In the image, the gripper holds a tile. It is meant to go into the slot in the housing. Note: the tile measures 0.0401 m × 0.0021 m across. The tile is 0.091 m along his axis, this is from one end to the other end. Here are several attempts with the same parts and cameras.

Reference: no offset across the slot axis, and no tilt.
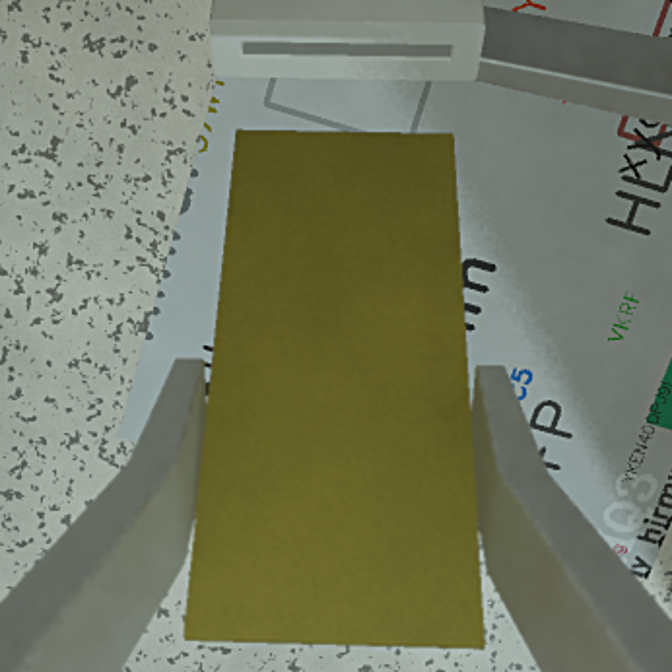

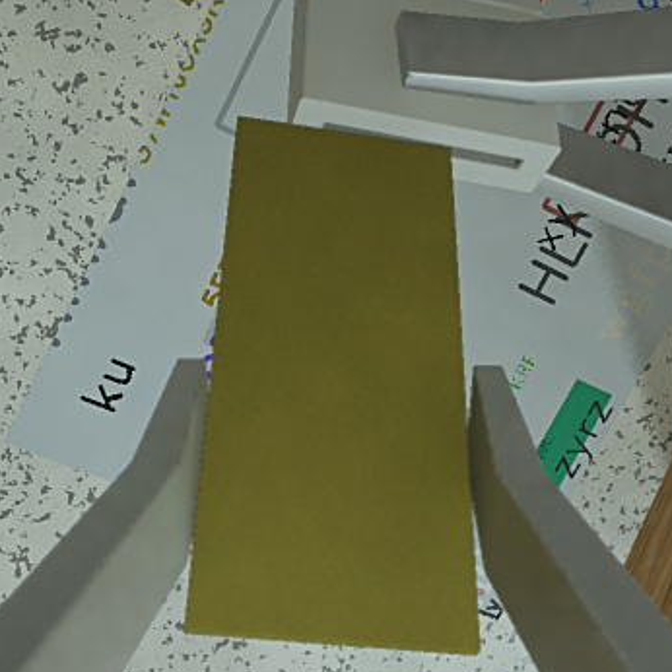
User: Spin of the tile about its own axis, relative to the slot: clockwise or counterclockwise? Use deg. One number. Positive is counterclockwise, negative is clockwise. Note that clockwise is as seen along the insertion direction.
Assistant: 4

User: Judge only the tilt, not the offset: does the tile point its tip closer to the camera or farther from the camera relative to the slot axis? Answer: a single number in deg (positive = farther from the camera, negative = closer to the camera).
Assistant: 1
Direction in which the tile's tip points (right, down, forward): [0.03, -0.83, 0.56]

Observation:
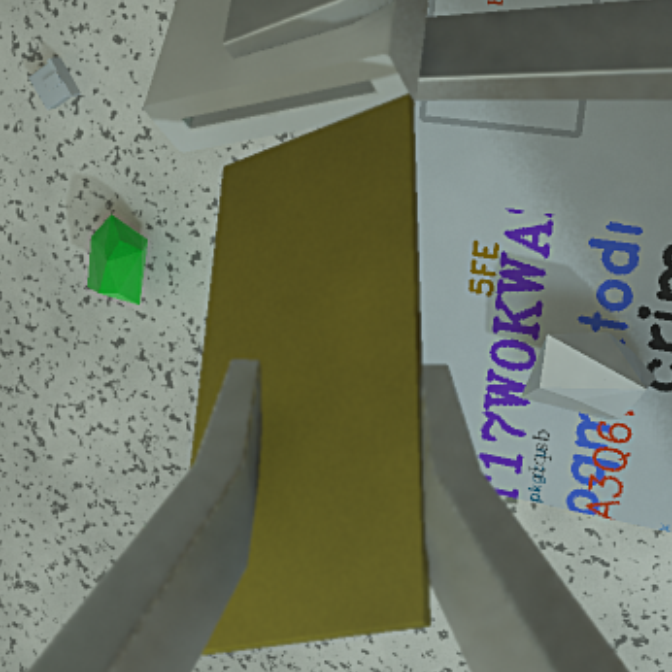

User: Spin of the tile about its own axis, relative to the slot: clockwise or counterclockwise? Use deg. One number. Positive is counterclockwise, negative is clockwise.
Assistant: 7

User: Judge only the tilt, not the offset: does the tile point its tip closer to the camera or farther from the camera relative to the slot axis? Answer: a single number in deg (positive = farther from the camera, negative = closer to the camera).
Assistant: 4
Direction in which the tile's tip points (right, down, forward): [0.03, -0.83, 0.56]

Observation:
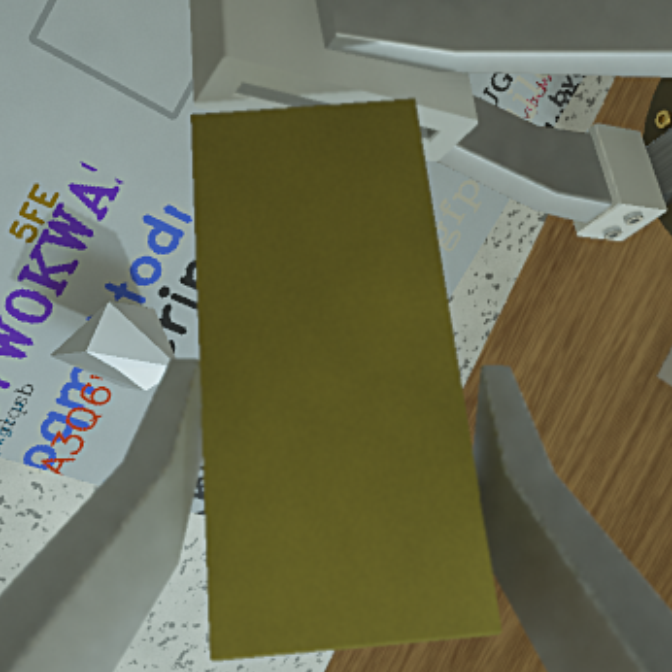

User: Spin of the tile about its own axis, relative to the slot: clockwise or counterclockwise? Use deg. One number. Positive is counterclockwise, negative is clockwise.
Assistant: 28

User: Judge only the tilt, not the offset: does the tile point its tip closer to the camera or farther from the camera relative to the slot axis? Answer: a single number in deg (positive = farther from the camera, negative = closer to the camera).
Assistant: 0
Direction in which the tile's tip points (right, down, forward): [-0.09, -0.89, 0.45]

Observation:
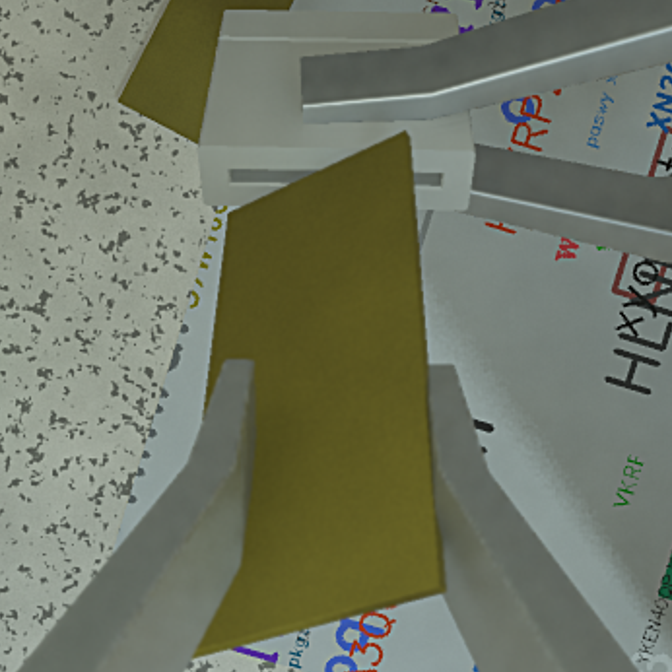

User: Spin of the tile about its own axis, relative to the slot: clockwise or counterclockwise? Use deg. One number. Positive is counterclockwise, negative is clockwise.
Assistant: 31

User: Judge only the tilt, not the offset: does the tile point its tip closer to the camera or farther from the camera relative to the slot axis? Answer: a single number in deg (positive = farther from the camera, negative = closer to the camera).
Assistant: 0
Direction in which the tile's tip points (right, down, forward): [0.01, -0.71, 0.71]

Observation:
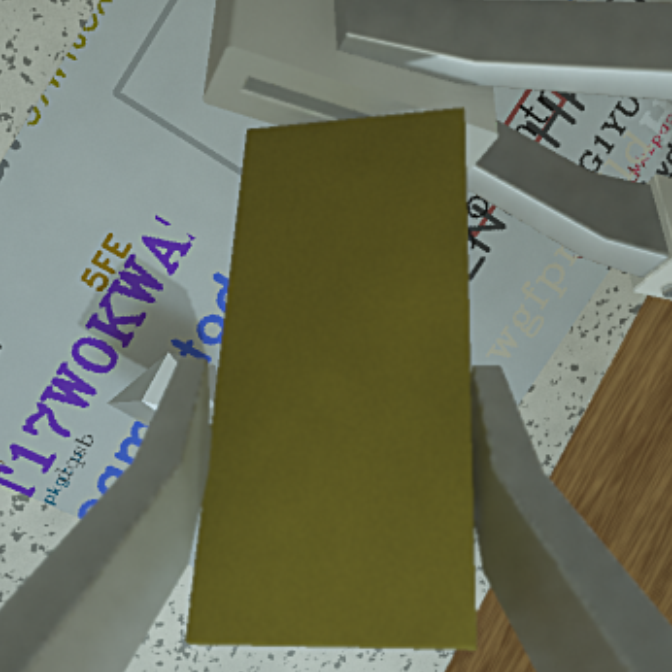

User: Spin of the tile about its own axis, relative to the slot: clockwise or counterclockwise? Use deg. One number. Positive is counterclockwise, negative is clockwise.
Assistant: 35

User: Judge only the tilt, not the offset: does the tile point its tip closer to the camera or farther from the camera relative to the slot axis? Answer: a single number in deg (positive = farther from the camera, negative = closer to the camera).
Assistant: -4
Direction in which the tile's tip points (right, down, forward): [0.06, -0.86, 0.51]

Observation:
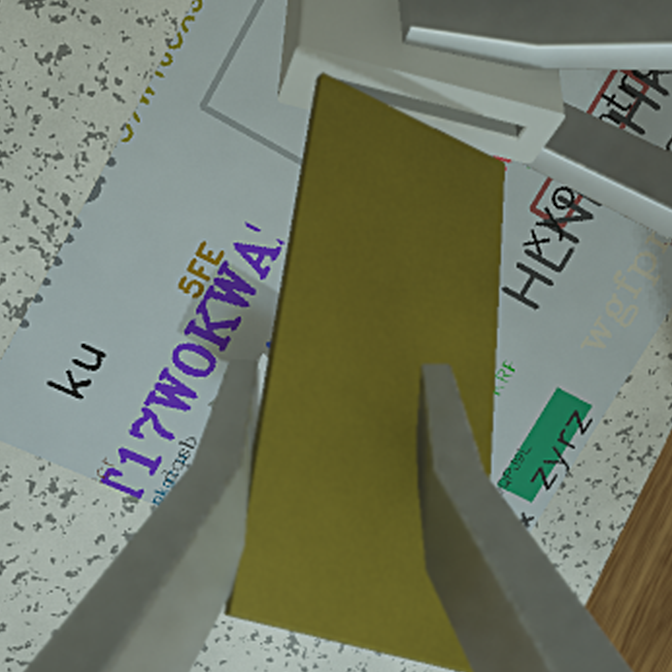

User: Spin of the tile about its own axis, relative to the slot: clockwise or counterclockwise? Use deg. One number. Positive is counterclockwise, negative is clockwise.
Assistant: -14

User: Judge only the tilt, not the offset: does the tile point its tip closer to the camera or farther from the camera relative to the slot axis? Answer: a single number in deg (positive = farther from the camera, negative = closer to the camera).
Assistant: -4
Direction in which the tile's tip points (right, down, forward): [0.13, -0.86, 0.49]

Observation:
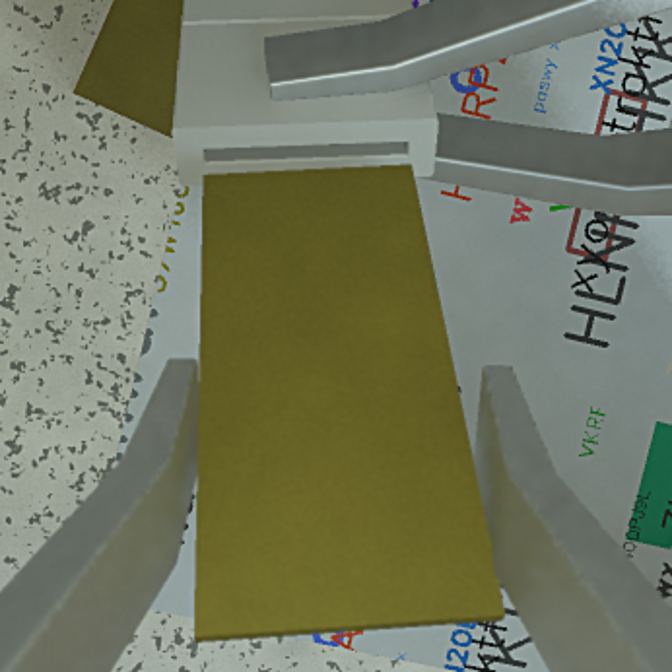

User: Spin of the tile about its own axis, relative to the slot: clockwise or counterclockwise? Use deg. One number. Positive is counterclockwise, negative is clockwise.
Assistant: 0

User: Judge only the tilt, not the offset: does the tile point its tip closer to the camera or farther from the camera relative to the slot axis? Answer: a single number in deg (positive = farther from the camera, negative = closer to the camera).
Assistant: 0
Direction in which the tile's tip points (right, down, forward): [-0.07, -0.72, 0.69]
